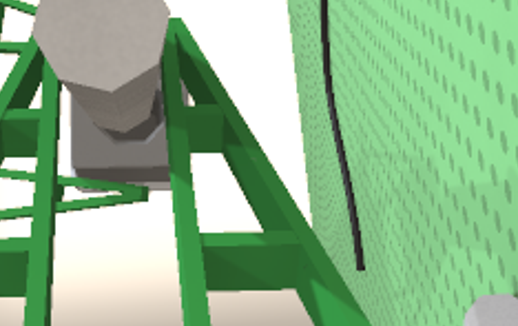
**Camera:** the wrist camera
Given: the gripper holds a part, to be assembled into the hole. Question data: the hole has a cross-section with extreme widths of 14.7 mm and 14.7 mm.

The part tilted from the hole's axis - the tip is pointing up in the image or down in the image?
up

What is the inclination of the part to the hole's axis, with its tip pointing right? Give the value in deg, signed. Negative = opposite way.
1

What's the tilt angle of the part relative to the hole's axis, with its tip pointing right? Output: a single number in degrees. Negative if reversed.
1

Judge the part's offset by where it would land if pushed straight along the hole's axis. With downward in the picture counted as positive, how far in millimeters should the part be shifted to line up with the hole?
-1 mm

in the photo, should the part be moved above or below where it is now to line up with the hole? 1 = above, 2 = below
1

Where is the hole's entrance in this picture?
(129, 106)

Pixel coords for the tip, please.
(119, 95)

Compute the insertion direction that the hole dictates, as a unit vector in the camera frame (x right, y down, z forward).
[-0.01, 0.25, 0.97]

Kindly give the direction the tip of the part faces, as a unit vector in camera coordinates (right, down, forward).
[0.02, 0.16, 0.99]

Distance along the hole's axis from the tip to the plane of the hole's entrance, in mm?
Unclear from nearly end-on: roughly 9 to 33 mm. A side view would settle it.

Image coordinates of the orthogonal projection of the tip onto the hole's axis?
(131, 90)

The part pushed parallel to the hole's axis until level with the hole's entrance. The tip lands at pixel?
(118, 111)

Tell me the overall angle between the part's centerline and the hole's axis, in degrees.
5°
